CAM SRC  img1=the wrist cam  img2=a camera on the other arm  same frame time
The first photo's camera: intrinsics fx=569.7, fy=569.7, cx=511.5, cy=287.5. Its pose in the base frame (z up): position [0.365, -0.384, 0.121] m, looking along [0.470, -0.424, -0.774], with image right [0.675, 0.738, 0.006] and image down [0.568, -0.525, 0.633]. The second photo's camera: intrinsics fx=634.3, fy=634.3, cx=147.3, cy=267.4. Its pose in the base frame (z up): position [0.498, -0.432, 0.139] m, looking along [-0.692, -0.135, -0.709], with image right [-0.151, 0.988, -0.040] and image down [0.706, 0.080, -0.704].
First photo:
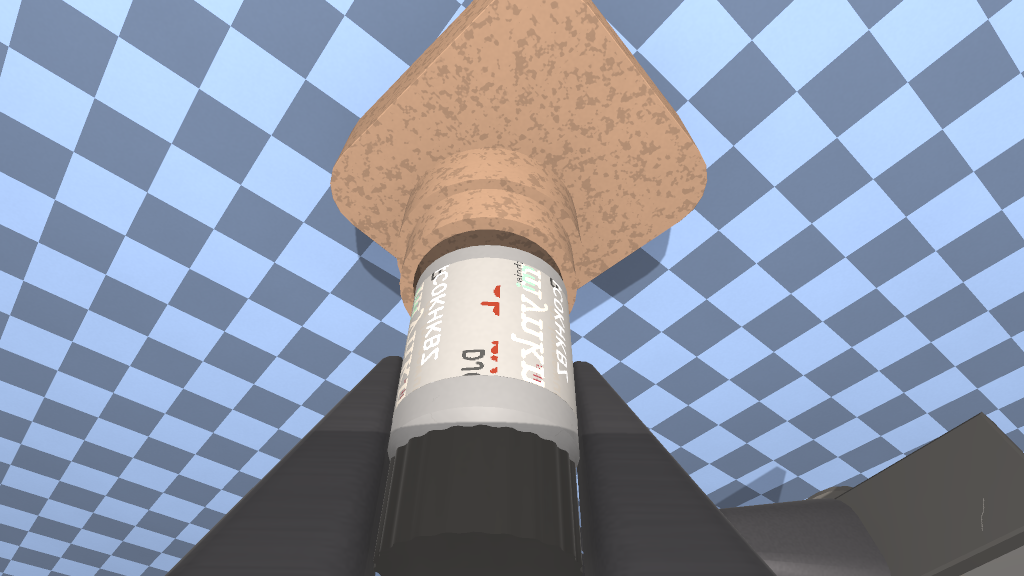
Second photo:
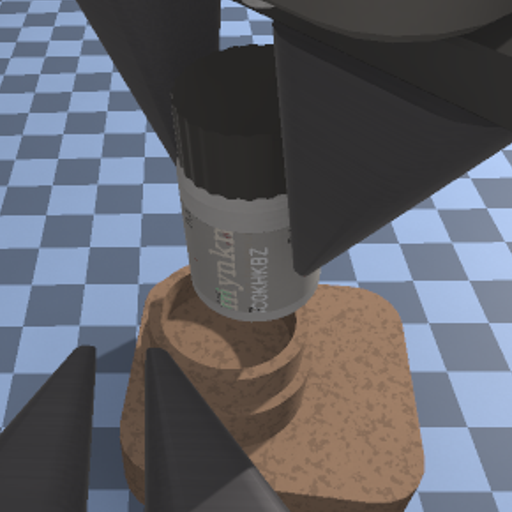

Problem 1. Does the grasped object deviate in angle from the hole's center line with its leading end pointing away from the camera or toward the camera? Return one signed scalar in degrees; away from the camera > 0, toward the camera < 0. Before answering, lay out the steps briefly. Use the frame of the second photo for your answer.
If it were straight, the grasped object would be seen about 44° from end-on
It's seen about 40° from end-on
Its rear end leans 44 - 40 = 4° toward the camera, so its leading end points away from the camera
Answer: +4

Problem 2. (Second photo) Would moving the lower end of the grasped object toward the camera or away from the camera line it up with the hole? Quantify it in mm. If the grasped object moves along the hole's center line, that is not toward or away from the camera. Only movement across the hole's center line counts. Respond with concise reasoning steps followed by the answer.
The second photo: leading end at (254, 276), hole at (227, 313)
The first photo: leading end at (492, 293), hole at (488, 292)
Let g be the gap along the axis, d the offset away from the second photo's camera, and s the offset to the right in the second photo
s ≈ 4.7 mm
In the second photo it looks 7.8 mm out along the axis: 0.65 g + 0.76 d - 0.02 s = 7.8
In the first photo it looks 0.1 mm out along the axis: 0.64 g - 0.55 d - 0.54 s = 0.1
Solving: g = 7.5 mm, d = 4.0 mm
Answer: 4.0 mm toward

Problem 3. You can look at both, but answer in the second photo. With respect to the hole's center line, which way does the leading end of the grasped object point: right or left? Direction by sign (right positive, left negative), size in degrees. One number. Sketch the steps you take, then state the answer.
Leading end at (254, 276)
30 mm back along its center line: (251, 159)
If it were straight, that would be at (269, 151)
The difference has a component of 16.5 px left
At about 6.11 px/mm, that's 16.5 / 6.11 = 2.7 mm
Its rear end leans asin(2.7 / 30) = 5° that way, so its leading end points right
Answer: +5
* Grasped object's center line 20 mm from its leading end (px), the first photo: (487, 394)
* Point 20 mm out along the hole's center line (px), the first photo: (485, 373)
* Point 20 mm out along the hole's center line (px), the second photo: (233, 242)
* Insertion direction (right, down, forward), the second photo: [0.04, 0.70, 0.71]
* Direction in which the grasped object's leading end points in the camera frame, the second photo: [0.14, 0.65, 0.74]
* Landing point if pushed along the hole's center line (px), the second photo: (251, 301)
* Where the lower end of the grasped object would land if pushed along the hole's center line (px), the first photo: (492, 266)

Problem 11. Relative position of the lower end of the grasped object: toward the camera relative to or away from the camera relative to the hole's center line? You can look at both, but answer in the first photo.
Toward

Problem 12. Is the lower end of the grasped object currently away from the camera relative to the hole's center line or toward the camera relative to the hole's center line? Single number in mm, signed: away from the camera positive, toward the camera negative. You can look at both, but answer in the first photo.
-6.1
